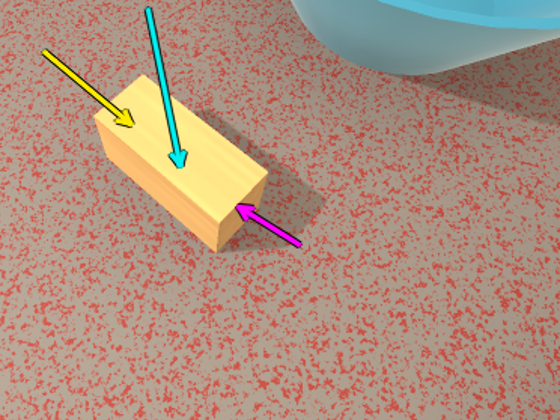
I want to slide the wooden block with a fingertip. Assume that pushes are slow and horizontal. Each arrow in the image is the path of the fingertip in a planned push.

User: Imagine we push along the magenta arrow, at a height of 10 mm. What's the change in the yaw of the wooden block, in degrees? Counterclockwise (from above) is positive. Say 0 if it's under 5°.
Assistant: 0
